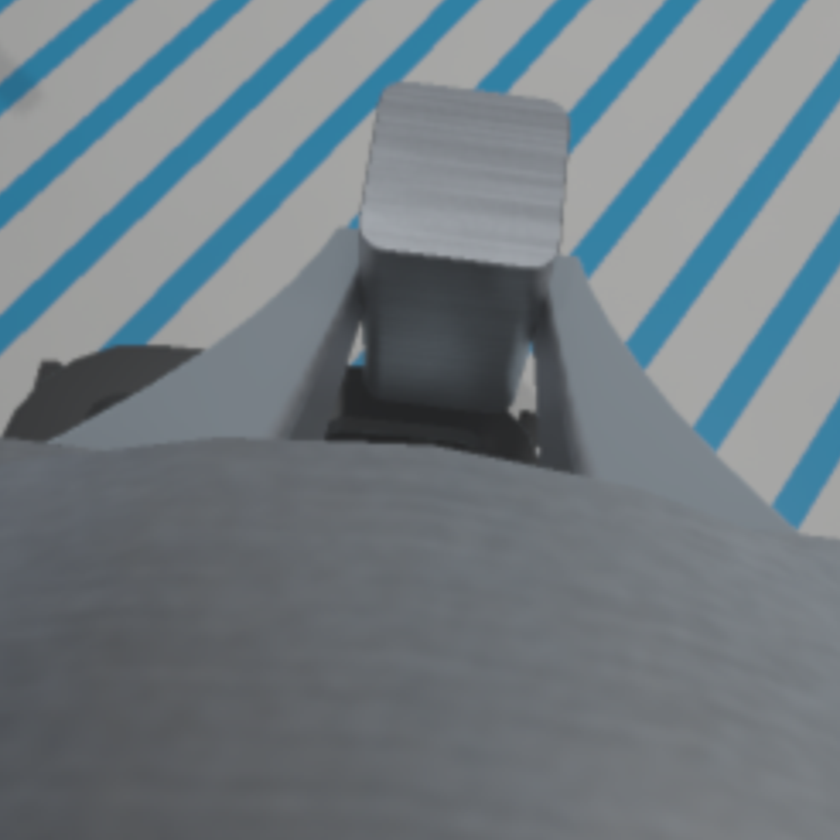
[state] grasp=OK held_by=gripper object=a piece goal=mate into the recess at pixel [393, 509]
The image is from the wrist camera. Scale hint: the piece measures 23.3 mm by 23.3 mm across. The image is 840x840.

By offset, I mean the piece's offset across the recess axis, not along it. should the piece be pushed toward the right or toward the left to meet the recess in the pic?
toward the left
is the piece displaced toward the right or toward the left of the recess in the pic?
toward the right
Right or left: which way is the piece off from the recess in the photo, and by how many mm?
Right, 6.9 mm
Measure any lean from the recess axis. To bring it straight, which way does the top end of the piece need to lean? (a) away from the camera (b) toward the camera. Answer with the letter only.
a
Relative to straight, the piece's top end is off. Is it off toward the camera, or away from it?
toward
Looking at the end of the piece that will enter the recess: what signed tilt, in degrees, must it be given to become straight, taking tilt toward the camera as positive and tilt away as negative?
2°
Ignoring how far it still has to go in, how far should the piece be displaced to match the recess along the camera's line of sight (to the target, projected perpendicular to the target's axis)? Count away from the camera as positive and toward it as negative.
-27.4 mm
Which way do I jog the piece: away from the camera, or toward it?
toward
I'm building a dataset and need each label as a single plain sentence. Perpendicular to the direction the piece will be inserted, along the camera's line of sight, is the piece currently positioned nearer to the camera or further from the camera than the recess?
It is positioned further from the camera.
